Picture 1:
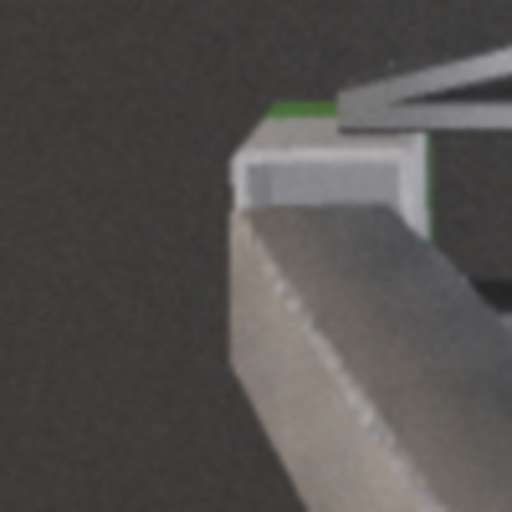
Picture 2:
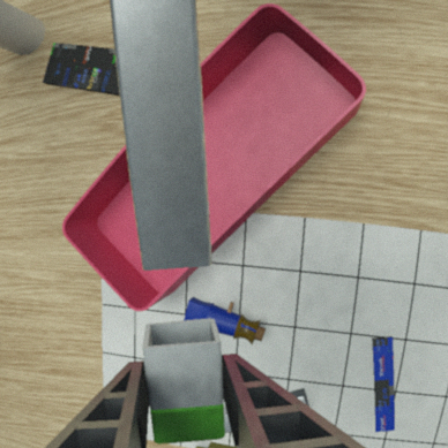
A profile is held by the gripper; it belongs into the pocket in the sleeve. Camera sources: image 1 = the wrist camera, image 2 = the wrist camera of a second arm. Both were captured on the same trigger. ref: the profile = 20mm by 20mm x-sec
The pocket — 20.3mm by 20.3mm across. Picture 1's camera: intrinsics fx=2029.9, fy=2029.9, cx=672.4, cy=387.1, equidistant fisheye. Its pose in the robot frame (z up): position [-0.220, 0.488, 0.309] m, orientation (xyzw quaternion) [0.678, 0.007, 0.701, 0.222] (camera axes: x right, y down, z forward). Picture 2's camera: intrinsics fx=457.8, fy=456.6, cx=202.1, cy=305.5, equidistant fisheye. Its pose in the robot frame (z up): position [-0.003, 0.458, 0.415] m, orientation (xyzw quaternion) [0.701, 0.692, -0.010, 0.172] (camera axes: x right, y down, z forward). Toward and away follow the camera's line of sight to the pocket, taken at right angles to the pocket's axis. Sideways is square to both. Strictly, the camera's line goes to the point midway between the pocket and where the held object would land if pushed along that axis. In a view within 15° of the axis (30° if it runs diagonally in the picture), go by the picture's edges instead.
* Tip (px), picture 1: (312, 285)
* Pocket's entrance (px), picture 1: (325, 236)
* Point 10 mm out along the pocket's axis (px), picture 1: (315, 256)
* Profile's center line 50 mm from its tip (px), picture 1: (415, 430)
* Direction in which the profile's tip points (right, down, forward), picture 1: [-0.36, -0.33, 0.87]
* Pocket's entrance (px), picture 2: (180, 332)
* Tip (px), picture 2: (177, 251)
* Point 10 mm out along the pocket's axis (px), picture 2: (178, 302)
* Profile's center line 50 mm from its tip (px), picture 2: (162, 84)
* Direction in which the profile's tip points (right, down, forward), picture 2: [0.06, 0.81, 0.58]
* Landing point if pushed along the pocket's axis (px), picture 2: (183, 333)
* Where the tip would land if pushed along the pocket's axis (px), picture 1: (337, 230)
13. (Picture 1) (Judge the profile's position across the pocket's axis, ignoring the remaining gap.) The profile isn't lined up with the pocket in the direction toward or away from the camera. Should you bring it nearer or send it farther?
Farther
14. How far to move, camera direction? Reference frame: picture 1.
2 mm away from the camera.
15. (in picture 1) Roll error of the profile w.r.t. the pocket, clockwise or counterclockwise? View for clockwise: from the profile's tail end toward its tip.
Clockwise
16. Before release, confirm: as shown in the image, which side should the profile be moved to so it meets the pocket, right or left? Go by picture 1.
Left
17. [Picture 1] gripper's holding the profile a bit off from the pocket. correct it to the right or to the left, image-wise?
to the left
